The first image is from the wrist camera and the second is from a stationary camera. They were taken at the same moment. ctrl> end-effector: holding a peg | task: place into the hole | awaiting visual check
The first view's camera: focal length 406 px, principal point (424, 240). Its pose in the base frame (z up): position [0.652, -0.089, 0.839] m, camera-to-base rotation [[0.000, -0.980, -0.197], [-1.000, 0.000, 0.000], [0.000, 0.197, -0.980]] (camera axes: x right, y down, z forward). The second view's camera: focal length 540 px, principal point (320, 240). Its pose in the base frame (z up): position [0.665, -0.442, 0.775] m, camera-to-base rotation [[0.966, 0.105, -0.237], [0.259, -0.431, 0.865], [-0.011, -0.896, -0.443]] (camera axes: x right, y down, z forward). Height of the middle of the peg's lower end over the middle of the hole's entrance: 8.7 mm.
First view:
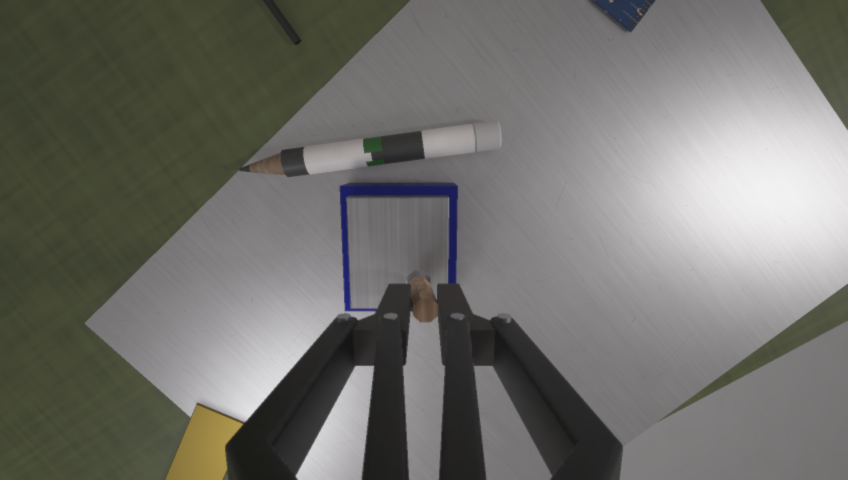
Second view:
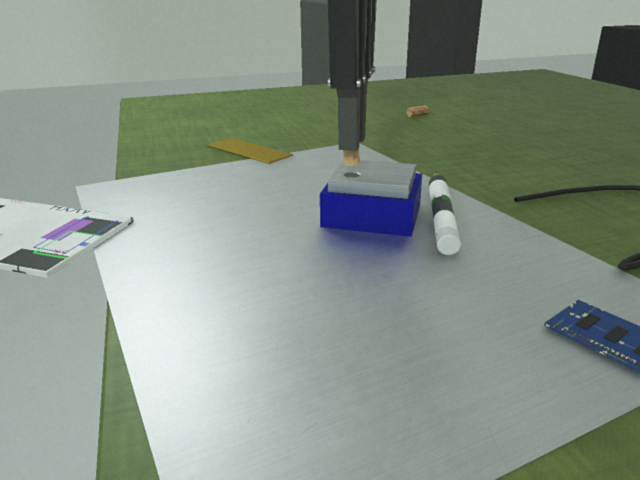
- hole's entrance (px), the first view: (418, 282)
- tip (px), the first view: (418, 287)
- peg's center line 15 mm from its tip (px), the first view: (422, 299)
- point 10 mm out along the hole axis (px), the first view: (418, 288)
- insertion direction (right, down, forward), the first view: [0.00, -0.20, 0.98]
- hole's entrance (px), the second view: (351, 174)
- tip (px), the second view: (351, 162)
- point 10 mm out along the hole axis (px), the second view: (351, 160)
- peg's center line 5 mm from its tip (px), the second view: (351, 156)
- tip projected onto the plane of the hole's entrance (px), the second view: (351, 174)
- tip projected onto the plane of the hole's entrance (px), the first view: (418, 282)

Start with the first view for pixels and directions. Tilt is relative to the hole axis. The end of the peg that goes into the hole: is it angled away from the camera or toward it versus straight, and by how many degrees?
Toward the camera, 2°

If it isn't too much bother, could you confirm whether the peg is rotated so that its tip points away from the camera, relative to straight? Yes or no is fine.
No
